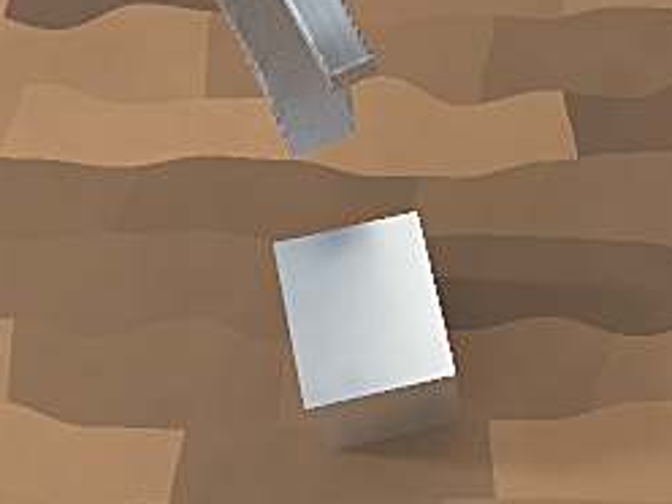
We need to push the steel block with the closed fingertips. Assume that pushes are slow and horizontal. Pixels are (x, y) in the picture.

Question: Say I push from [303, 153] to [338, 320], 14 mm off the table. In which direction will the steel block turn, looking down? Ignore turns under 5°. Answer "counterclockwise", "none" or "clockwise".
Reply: counterclockwise
